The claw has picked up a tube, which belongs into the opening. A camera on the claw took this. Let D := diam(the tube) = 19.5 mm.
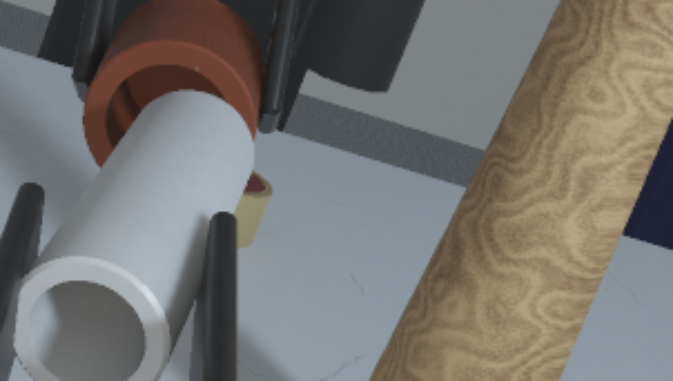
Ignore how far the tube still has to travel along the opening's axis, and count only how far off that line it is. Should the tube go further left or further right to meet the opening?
left
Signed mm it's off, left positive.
-4.5 mm
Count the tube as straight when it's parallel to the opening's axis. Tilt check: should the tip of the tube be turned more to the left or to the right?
left
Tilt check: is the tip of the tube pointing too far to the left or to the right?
right
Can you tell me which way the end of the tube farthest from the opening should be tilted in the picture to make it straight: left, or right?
Right
